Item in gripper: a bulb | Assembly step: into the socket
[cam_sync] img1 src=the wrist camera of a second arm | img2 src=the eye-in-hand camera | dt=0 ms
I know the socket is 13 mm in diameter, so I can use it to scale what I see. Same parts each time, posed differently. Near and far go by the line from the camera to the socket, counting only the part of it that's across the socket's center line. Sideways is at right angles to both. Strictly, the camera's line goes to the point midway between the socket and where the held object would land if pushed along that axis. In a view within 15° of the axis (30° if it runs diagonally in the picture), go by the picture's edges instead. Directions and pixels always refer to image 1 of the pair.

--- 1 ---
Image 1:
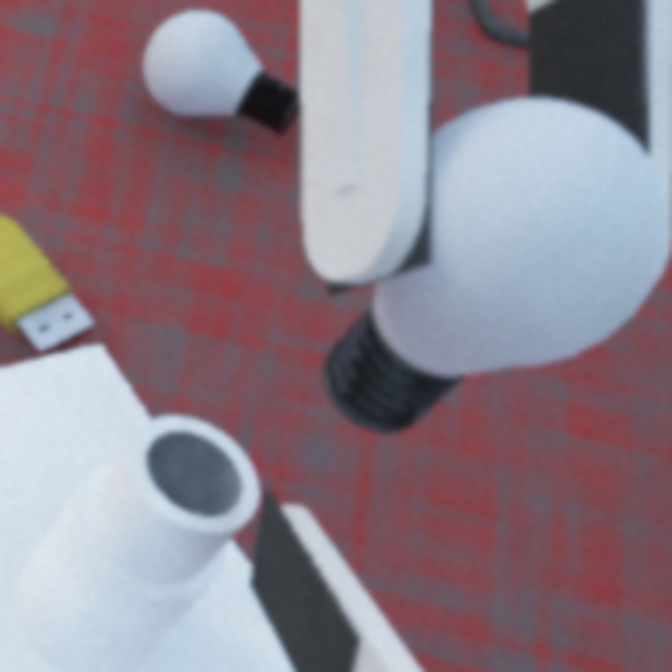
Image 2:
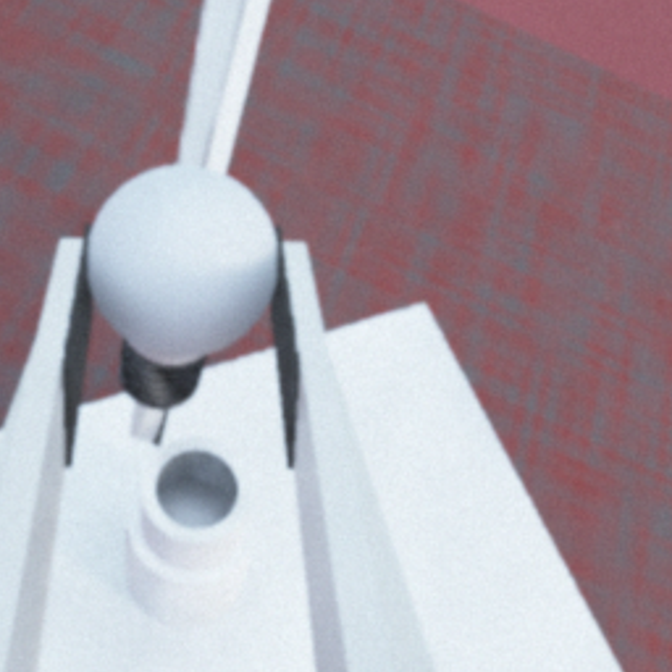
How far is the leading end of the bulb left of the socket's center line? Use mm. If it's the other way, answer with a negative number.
-9.0
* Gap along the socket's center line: 25.8 mm

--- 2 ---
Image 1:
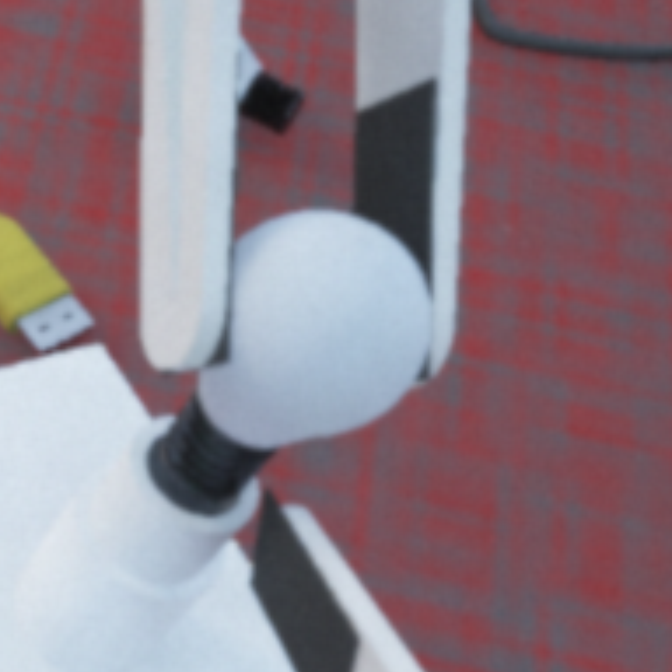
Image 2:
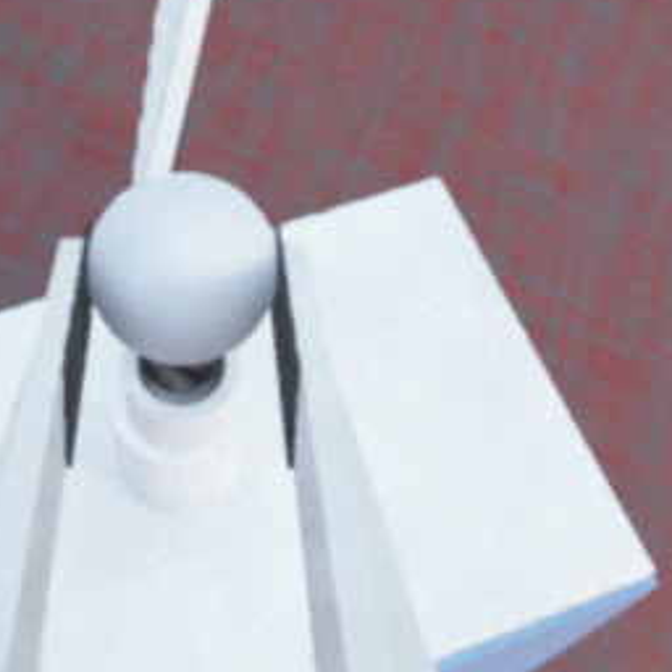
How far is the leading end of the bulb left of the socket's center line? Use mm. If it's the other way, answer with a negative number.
0.0
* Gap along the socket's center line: 2.2 mm

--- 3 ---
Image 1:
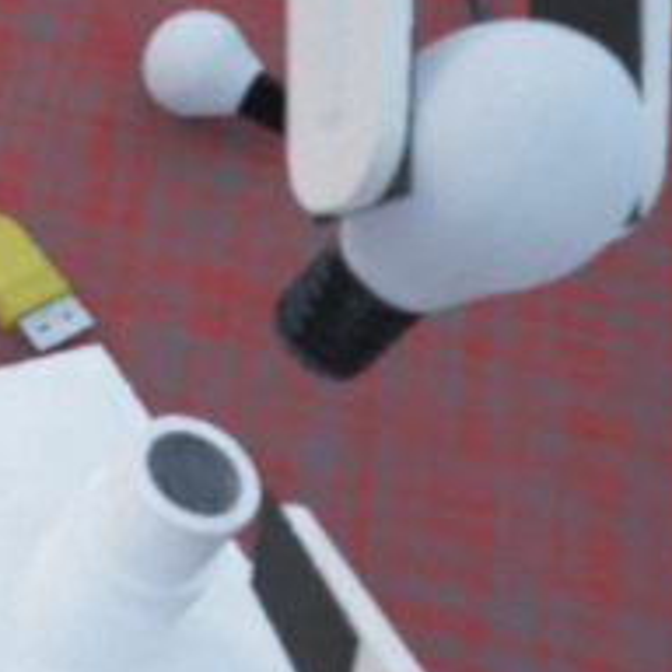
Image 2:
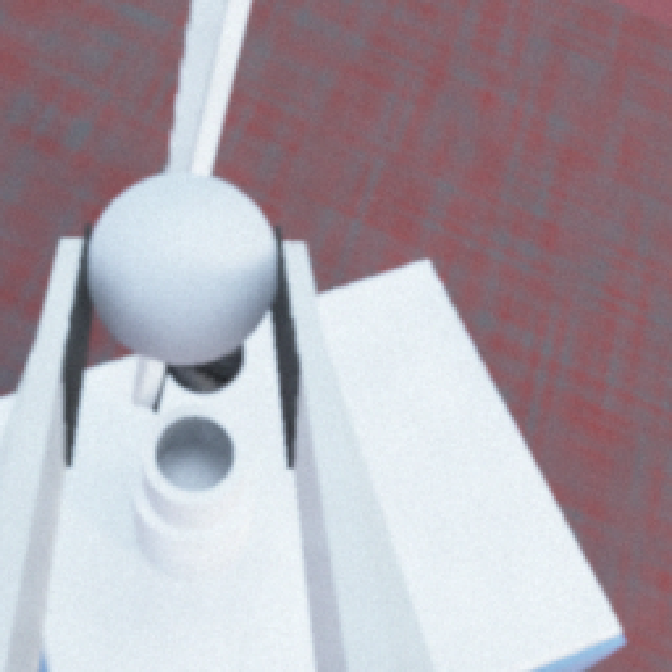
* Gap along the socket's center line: 29.7 mm
